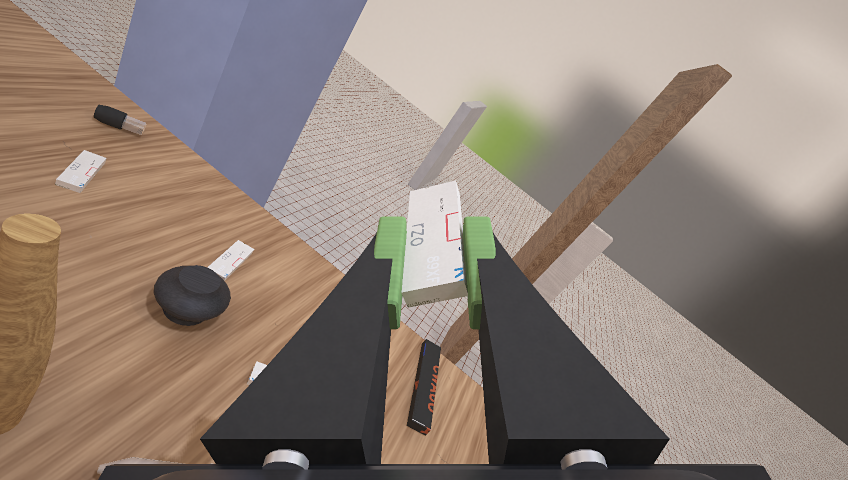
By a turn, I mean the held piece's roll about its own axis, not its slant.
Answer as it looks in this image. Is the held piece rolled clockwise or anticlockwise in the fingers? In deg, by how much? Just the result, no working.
15° anticlockwise

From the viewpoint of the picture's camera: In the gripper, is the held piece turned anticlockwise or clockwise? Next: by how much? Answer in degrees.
15° anticlockwise

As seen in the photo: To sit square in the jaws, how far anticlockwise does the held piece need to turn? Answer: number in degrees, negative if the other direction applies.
-15

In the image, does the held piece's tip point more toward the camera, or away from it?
Away

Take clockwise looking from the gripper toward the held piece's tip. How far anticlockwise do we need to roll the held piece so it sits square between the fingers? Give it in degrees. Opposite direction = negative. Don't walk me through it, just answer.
-15
